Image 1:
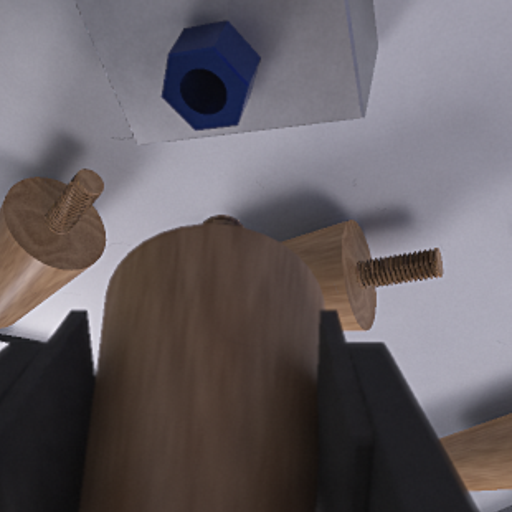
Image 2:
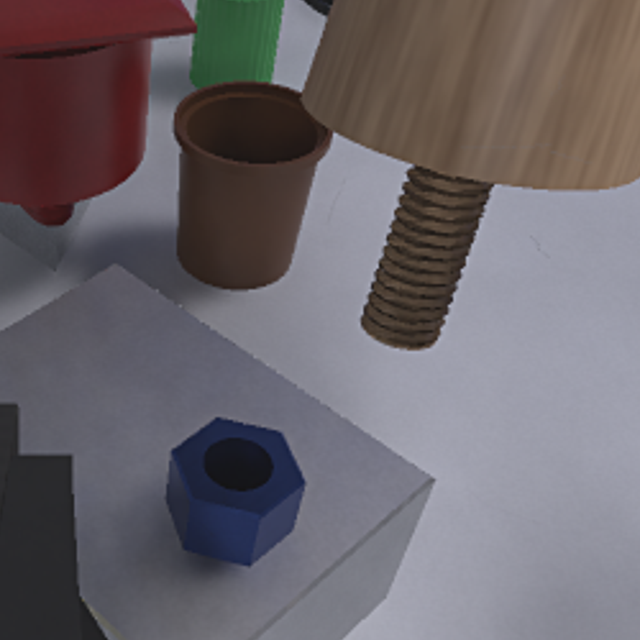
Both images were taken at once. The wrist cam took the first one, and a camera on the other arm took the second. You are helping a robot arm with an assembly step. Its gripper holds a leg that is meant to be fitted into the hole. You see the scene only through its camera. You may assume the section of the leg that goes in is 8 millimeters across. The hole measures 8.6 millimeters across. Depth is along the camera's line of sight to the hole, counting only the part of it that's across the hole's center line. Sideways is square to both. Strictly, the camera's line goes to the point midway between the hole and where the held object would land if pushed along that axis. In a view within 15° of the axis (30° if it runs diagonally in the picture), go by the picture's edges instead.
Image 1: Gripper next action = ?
Swing the leg's rear end 7 degrees left and 12 degrees to the far side, pivoting on its tip. Move the leg 12 mm left and 5 mm to the near side. Then slide it straight in.
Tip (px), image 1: x=222, y=235
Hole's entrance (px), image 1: x=203, y=92
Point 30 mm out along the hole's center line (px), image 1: x=150, y=196
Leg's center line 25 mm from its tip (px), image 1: x=214, y=338
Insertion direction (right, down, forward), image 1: [0.20, -0.76, 0.62]
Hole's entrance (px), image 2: x=238, y=463
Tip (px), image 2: x=398, y=332
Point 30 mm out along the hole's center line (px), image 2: x=274, y=269
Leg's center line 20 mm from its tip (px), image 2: x=464, y=136
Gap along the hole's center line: 25 mm
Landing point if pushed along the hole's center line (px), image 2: x=347, y=490
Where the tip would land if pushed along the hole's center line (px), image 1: x=255, y=146
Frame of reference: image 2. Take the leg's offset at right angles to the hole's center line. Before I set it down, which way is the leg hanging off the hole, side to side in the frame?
Right
